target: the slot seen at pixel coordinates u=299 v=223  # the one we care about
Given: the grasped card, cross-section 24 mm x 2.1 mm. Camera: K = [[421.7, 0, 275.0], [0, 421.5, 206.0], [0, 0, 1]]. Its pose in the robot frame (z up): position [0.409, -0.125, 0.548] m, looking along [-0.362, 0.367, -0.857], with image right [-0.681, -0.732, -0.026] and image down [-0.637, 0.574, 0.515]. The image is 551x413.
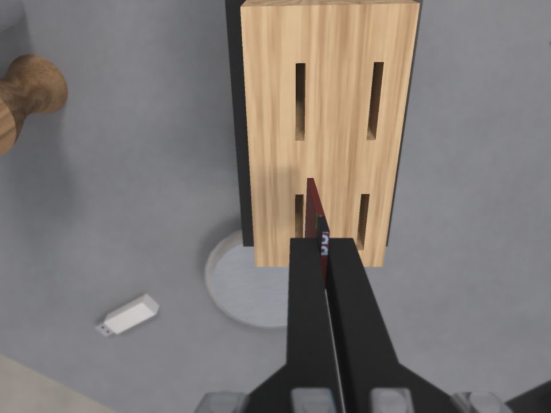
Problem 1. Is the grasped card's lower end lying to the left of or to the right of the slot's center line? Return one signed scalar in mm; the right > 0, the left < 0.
3.7
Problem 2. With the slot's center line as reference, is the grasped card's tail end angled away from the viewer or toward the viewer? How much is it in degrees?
1° toward
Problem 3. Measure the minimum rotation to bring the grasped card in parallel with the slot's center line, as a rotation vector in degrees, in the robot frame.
[-4, 2, 0]
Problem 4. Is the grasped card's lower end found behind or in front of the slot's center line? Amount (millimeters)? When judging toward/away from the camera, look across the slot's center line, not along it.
11.8 mm in front
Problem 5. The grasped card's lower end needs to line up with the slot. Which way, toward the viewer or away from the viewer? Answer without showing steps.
Away
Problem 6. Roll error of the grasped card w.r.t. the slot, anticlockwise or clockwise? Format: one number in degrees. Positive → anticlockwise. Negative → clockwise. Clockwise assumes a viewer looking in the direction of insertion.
-1
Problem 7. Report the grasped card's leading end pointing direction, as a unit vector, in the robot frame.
[0.04, 0.08, -1.00]
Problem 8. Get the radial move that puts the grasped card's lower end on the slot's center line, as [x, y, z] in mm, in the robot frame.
[-7.0, 10.2, 0.0]
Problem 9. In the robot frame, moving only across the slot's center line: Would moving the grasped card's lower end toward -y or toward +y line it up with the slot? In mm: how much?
10.2 mm +y
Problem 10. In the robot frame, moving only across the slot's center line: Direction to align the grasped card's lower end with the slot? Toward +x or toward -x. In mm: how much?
7.0 mm -x
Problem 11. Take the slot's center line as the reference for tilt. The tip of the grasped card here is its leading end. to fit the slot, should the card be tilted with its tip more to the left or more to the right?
right
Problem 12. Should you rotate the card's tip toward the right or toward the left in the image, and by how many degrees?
Toward the right, 5°
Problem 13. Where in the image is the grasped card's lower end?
(308, 209)
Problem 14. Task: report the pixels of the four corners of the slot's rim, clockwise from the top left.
(295, 194), (303, 194), (302, 250), (294, 250)
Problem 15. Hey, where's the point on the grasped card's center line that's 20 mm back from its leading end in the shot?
(317, 243)
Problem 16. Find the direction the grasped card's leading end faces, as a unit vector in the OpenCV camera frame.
[-0.06, -0.49, 0.87]
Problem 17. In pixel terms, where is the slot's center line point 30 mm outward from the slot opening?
(301, 276)
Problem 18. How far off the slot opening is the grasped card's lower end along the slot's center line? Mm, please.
9.9 mm
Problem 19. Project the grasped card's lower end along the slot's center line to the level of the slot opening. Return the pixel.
(307, 195)
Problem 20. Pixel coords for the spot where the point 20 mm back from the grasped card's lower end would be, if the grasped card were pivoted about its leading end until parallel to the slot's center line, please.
(311, 245)
